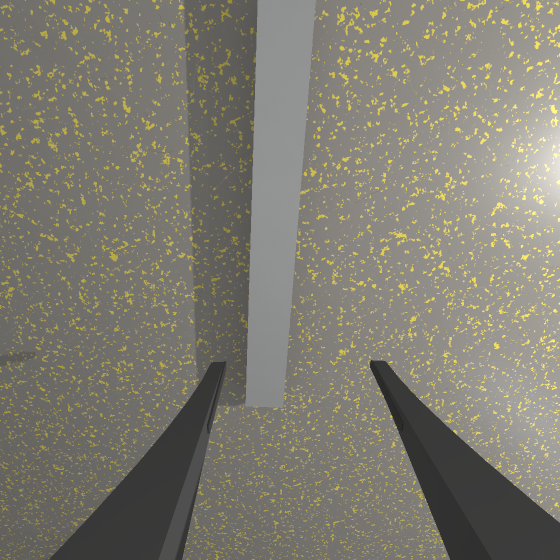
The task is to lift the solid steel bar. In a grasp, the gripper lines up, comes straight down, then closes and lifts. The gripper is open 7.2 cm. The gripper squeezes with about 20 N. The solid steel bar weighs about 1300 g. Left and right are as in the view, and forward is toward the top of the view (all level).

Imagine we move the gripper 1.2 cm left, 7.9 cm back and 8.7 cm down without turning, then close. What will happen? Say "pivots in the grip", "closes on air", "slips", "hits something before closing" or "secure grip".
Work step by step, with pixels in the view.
Open fingertips: (233, 383) and (318, 382)
Their height above the table: 0.5 cm
Way in: clear.
The fingers overlap it by 1.4 cm from their tips.
Width at the pads: 3.0 cm
Once gripped, the pads press on it head-on.
Weight: about 1300 g
Center of mass: (273, 240), 12.5 cm horizontally from the middle of where it's gripped
That's more twist than the pads can resist.
Answer: pivots in the grip
